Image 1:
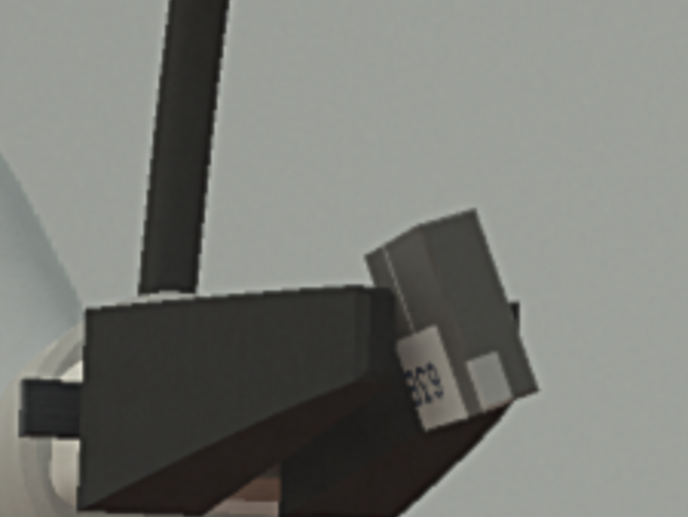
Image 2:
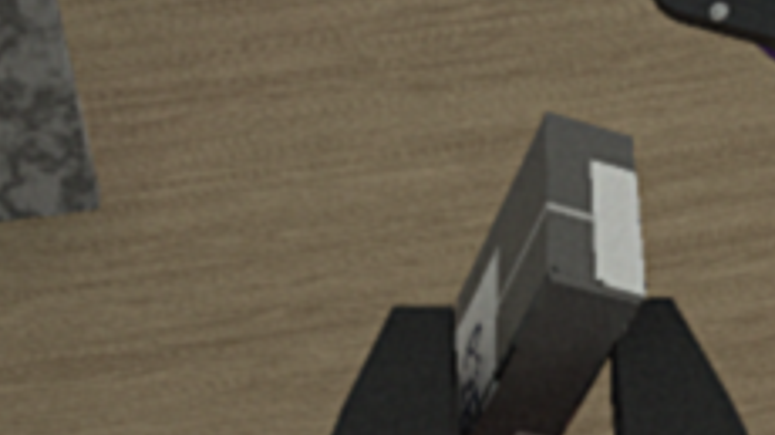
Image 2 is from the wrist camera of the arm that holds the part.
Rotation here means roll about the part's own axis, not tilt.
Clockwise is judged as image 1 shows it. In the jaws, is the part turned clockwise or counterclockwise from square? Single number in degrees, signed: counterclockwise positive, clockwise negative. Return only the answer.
+22
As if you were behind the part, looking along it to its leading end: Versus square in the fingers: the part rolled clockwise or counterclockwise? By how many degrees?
22 degrees clockwise
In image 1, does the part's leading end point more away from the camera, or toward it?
Toward
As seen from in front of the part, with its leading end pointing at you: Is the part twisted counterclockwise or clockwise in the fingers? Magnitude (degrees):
22 degrees counterclockwise
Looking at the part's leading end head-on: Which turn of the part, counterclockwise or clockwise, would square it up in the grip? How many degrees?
22 degrees clockwise
